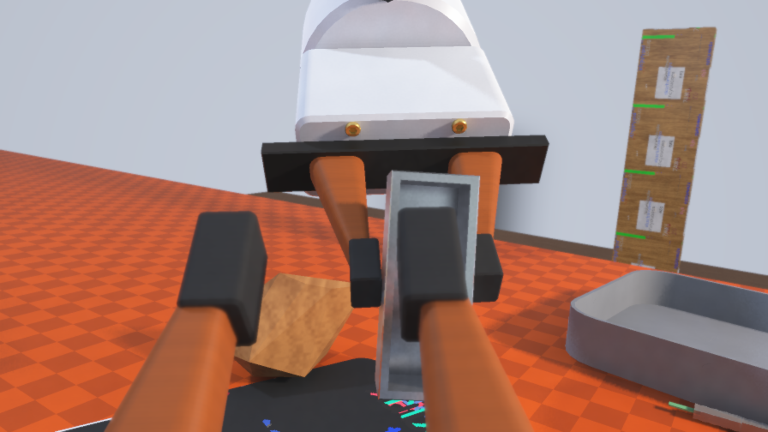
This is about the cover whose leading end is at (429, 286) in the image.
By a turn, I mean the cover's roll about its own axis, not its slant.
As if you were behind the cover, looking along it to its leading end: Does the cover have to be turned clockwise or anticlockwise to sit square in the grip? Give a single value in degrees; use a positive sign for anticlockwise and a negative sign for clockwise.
-6

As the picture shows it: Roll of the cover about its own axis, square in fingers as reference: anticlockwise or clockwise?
Clockwise

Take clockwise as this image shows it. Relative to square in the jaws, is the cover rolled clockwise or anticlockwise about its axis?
Clockwise

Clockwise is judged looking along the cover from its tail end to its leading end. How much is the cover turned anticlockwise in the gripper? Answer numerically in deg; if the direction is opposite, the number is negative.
+6
